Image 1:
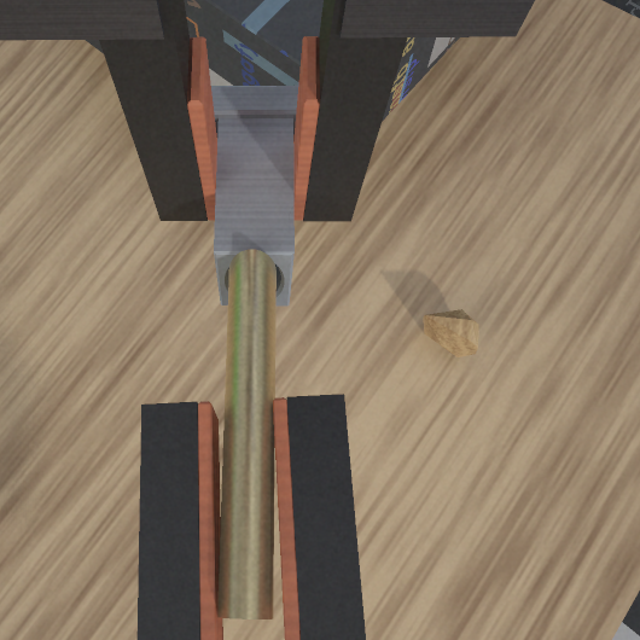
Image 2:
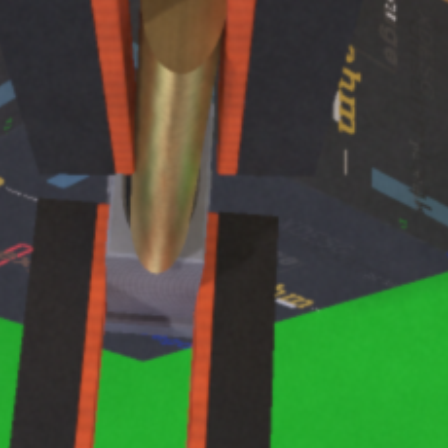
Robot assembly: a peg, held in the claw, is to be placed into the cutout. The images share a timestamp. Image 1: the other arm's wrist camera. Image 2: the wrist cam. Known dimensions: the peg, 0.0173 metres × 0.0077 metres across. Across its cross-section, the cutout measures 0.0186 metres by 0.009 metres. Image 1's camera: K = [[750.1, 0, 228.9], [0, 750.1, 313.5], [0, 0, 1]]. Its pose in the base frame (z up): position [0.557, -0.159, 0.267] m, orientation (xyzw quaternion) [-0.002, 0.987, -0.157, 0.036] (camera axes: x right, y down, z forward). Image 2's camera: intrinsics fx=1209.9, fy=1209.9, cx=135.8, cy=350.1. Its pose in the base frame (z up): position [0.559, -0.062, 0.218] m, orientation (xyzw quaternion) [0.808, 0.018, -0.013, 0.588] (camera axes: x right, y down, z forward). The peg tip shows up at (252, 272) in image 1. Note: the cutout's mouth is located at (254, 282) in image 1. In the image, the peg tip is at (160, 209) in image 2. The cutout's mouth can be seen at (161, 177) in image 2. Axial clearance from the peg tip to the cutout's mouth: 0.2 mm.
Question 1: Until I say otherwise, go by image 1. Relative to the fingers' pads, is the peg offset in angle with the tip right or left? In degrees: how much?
3° right
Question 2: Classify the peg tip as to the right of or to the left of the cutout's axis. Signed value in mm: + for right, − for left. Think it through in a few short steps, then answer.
Tip at (252, 272), cutout at (254, 282)
Gap along the axis ≈ 0.2 mm
Pushed straight in, it lands at (252, 271)
Its miss has a component of 1.8 px left
Scale that way ≈ 6.03 px/mm
Offset = 1.8 / 6.03 = 0.3 mm
Answer: -0.3
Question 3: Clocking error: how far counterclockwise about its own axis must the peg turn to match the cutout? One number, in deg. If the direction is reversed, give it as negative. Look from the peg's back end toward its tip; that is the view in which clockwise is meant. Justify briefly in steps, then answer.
Across its tip, its midline runs from (229, 272) to (276, 272)
Matched to the cutout, that would run from (229, 272) to (276, 272)
So it's rolled about 0°
Answer: 0
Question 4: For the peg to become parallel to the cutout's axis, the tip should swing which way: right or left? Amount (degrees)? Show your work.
Tip at (252, 272)
50 mm back along its center line: (245, 600)
If it were straight, that would be at (247, 600)
The difference has a component of 2.2 px left
At about 7.19 px/mm, that's 2.2 / 7.19 = 0.3 mm
Its back end leans asin(0.3 / 50) = 0° that way
Answer: 0°
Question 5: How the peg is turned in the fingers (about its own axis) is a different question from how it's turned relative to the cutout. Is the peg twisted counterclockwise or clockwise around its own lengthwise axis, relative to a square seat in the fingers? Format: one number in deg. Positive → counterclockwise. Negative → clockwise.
-3
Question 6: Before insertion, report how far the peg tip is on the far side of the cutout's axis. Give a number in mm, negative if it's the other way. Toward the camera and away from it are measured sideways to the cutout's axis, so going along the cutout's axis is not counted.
-4.5
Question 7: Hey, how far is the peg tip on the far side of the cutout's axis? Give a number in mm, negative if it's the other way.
-4.5
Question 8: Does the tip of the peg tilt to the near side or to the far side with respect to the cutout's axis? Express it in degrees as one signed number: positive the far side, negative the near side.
0
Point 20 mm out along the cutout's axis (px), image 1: (252, 397)
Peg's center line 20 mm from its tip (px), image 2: (168, 142)
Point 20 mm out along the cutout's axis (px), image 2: (167, 107)
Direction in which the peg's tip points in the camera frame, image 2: [-0.02, 0.26, 0.97]
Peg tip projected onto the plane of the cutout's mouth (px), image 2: (160, 209)
